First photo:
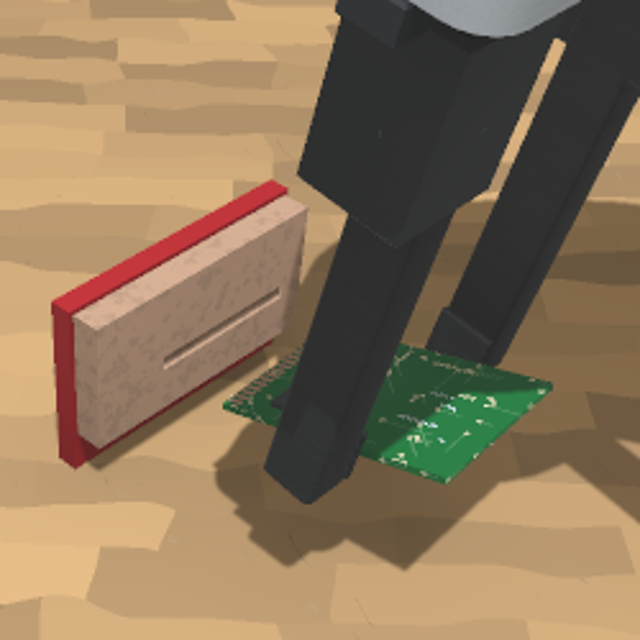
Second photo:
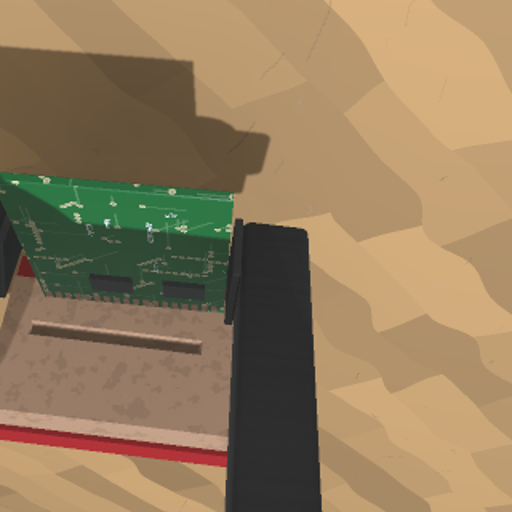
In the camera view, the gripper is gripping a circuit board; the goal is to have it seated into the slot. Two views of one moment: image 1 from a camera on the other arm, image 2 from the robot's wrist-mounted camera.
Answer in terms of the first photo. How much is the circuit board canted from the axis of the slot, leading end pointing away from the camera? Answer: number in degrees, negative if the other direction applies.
8
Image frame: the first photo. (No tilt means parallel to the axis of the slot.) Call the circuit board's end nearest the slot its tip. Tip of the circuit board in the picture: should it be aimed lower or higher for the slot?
higher
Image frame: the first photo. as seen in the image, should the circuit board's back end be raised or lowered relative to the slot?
it should be lowered.
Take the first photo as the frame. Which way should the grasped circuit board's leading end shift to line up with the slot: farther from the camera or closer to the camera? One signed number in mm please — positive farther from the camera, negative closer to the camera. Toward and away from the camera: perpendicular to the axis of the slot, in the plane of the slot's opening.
4.5
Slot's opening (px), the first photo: (224, 326)
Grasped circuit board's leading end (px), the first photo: (277, 365)
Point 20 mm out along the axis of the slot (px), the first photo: (290, 366)
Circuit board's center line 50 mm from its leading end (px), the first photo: (480, 425)
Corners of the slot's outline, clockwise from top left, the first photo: (165, 358), (281, 287), (280, 296), (165, 367)
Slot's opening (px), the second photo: (115, 337)
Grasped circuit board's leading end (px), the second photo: (134, 301)
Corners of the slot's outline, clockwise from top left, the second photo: (32, 322), (200, 342), (199, 352), (30, 332)
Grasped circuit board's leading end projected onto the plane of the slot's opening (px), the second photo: (131, 348)
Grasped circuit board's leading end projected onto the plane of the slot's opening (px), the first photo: (213, 325)
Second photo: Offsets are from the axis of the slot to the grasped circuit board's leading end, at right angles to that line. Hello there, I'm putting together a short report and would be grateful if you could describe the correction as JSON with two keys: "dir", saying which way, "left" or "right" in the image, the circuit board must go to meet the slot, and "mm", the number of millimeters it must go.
{"dir": "left", "mm": 3.8}
